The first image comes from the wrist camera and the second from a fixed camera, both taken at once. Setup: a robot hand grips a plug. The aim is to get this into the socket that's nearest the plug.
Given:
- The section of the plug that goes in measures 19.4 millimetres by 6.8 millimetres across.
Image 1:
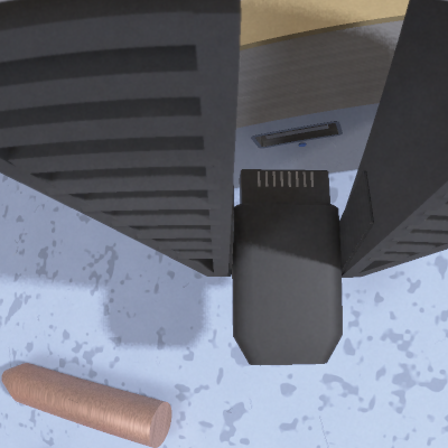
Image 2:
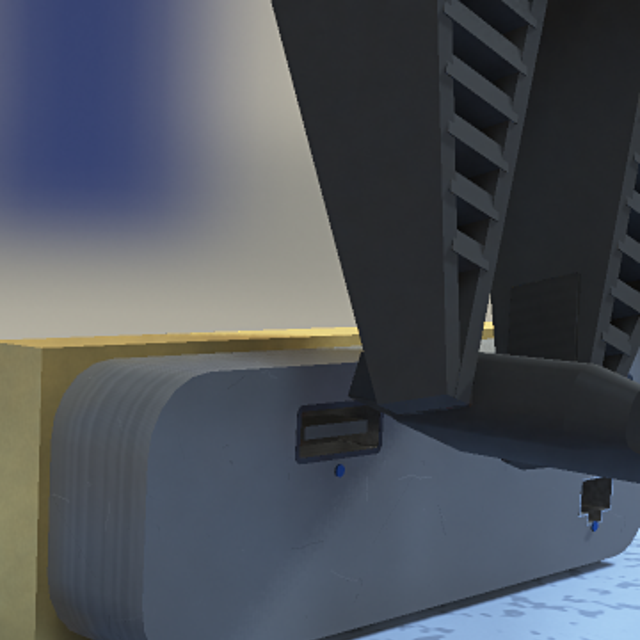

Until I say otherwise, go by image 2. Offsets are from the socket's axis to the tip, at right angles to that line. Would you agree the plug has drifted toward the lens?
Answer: Yes
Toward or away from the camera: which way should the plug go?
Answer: Away from the camera
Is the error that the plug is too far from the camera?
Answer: No
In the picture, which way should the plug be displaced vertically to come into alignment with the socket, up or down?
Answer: Down
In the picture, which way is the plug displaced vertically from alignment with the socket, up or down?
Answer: Up
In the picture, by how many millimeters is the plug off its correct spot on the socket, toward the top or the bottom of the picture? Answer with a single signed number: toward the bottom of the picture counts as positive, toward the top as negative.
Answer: -7 mm
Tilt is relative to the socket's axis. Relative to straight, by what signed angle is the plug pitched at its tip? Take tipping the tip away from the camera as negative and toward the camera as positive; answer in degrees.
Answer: -4.2°
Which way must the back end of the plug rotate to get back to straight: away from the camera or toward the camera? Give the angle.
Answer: Away from the camera, 4.2°
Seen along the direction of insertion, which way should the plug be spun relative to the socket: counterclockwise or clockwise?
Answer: It should be spun counterclockwise.
